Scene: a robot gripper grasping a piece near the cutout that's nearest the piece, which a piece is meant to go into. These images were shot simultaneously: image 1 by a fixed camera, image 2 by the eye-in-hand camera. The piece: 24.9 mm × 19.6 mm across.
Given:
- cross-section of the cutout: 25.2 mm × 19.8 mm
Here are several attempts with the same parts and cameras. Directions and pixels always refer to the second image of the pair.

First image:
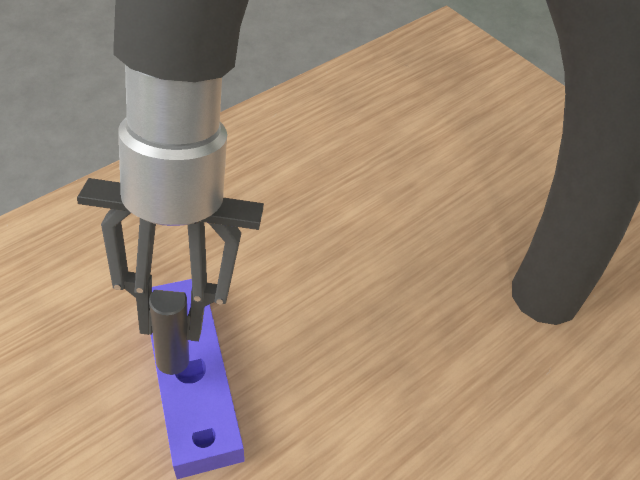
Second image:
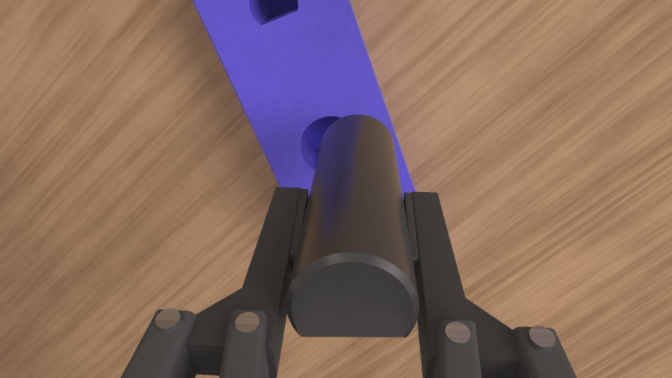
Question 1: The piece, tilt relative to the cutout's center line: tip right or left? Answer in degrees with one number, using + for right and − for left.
4

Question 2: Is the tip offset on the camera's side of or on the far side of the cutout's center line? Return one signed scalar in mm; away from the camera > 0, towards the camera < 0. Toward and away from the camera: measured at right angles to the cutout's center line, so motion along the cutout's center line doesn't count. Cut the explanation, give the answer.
-9.1

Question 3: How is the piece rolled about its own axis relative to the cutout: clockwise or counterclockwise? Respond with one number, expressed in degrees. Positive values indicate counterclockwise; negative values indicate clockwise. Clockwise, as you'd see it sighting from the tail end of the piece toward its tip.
-18

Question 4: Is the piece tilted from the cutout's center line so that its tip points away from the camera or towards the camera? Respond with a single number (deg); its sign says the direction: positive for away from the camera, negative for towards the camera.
-2

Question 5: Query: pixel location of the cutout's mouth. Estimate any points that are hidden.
(331, 146)

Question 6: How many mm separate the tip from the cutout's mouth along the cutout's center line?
30.6 mm

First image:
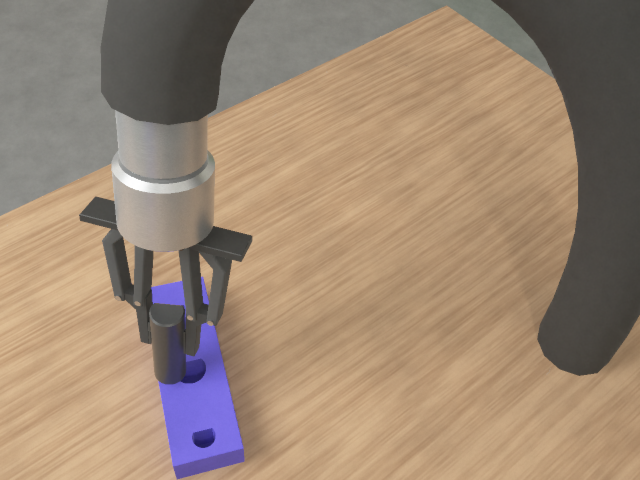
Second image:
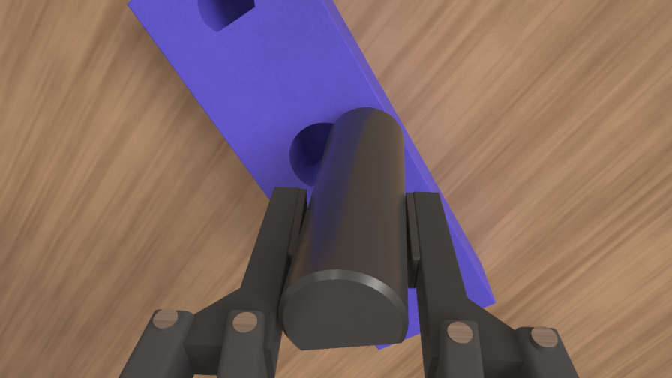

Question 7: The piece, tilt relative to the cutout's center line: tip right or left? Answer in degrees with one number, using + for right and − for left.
3

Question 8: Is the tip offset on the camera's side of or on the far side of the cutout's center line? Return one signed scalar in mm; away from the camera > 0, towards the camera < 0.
-7.9

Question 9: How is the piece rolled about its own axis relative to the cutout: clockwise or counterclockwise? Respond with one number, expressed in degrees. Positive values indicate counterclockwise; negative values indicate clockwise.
-18

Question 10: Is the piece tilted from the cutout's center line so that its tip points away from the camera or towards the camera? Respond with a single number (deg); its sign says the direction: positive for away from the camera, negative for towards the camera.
-5

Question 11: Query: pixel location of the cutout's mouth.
(325, 157)

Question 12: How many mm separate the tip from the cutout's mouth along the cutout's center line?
1.5 mm

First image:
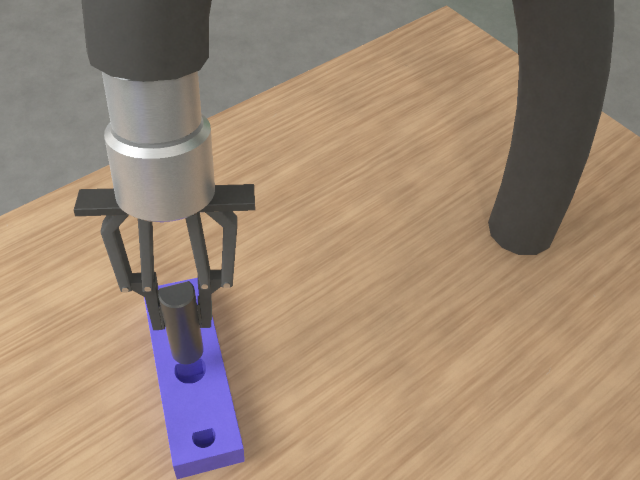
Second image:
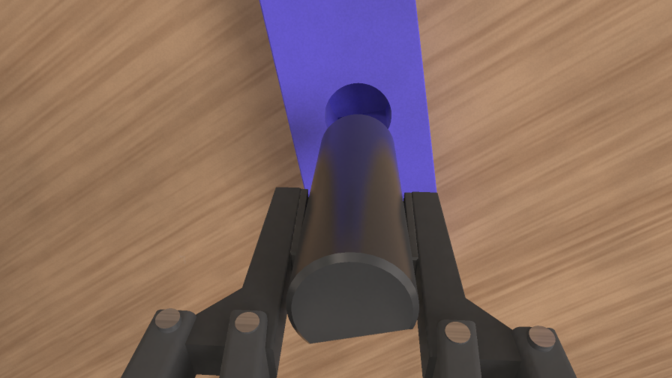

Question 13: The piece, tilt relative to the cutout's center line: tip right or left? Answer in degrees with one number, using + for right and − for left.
0

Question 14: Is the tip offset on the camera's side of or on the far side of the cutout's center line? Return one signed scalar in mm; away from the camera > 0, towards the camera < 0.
4.2

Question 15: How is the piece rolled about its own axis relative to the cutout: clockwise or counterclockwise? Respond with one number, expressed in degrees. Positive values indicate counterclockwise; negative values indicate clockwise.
3

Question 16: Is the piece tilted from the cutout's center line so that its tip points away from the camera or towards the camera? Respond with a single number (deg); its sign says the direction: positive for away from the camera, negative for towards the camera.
0

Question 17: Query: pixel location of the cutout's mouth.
(358, 116)

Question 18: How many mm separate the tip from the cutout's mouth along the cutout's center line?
22.6 mm

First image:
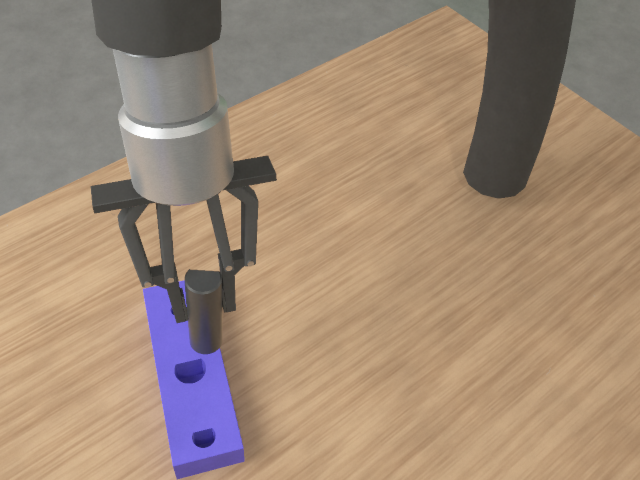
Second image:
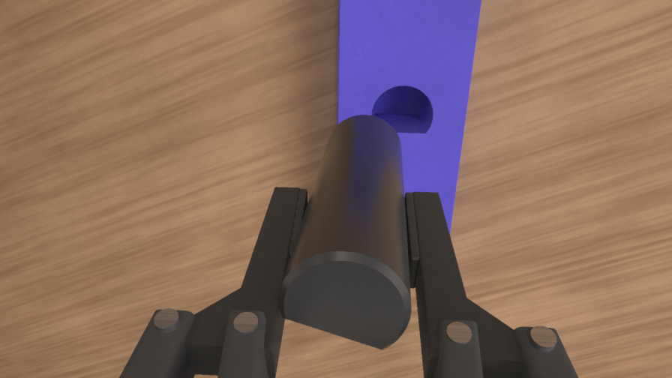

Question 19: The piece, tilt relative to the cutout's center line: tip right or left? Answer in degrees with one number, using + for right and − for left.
3

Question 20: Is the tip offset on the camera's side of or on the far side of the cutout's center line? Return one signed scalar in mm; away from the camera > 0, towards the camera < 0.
-3.1

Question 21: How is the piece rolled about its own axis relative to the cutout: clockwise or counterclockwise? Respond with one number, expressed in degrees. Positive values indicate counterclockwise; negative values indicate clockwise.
-17

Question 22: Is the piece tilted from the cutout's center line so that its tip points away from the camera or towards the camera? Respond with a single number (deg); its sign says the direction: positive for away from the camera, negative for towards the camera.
1

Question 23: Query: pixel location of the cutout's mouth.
(402, 116)

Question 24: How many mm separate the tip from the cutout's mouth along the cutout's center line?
39.5 mm
